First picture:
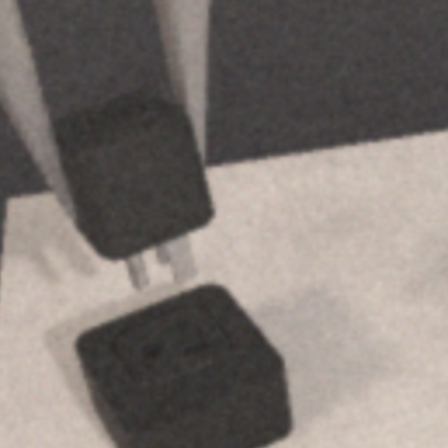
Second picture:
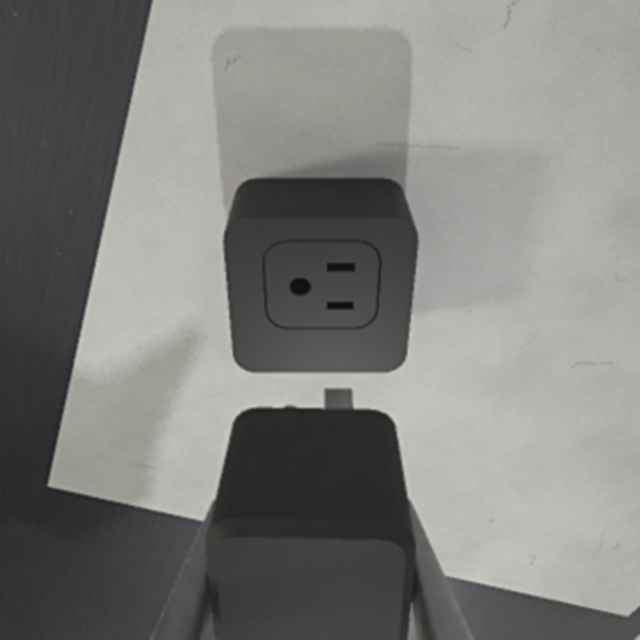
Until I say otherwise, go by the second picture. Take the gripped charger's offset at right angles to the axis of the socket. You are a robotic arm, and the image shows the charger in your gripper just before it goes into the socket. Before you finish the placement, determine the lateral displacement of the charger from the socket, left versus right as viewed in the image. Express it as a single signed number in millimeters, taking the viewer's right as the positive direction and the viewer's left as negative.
-2.1 mm
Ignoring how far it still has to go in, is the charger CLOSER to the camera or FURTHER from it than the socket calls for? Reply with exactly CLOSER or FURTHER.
FURTHER
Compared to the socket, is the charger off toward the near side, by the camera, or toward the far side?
Toward the far side, 12.3 mm.
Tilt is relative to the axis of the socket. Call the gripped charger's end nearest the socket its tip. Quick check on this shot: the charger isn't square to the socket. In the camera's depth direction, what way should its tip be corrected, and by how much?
Toward the camera, 8°
